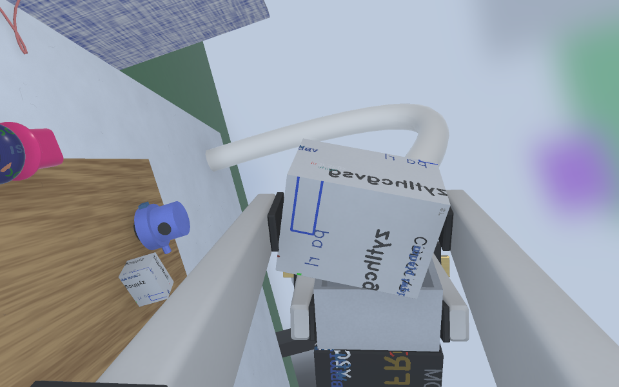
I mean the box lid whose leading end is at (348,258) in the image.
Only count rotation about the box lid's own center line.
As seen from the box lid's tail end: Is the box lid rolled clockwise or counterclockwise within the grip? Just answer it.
Clockwise

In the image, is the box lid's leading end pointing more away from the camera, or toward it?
Away
